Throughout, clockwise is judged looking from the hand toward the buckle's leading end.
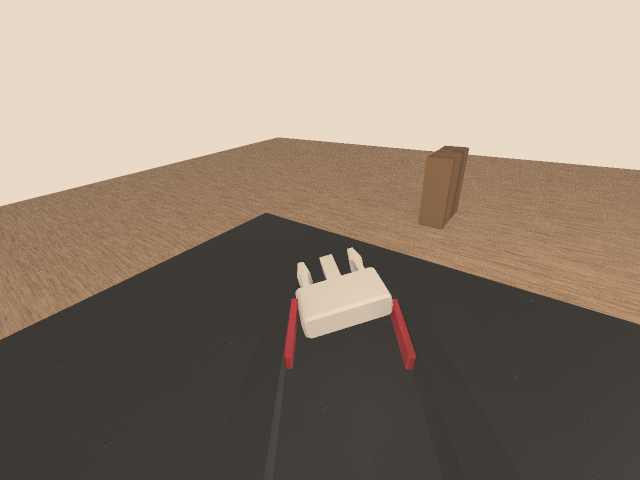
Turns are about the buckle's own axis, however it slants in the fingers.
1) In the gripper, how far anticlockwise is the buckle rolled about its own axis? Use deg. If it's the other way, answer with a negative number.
12
